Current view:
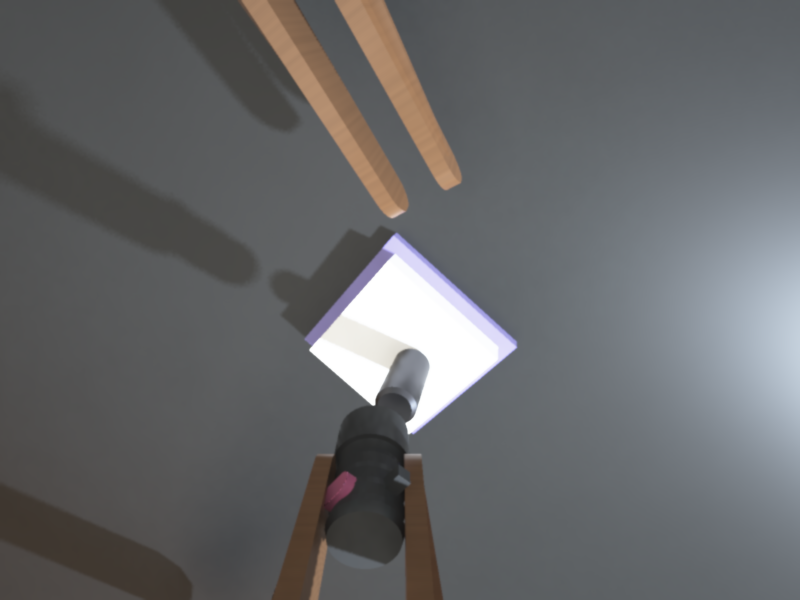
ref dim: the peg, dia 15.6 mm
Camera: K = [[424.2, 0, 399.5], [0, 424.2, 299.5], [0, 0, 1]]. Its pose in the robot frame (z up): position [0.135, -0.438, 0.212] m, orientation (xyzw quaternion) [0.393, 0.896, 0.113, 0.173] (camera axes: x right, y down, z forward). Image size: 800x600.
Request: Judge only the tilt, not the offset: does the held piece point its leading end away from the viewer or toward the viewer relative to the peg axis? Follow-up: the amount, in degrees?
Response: 5° away
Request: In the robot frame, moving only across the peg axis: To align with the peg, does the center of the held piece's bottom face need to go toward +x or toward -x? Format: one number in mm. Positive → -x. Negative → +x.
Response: 1.2
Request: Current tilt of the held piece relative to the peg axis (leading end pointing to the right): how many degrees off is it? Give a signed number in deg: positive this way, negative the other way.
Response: -12
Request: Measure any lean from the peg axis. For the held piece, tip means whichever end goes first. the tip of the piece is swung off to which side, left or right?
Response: left
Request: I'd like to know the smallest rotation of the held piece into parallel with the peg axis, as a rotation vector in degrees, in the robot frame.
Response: [9, 9, 0]
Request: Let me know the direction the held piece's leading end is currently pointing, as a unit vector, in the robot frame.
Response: [0.16, -0.16, -0.97]
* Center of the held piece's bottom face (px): (374, 434)
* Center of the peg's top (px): (394, 408)
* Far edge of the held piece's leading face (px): (363, 461)
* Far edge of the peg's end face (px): (388, 421)
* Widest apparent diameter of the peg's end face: 36 px
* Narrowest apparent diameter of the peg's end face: 29 px
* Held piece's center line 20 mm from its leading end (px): (369, 480)
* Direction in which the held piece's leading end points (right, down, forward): [0.00, -0.33, 0.94]
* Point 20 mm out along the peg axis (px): (379, 445)
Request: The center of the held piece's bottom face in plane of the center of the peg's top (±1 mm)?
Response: No
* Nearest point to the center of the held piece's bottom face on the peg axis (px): (382, 437)
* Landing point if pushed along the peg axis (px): (386, 405)
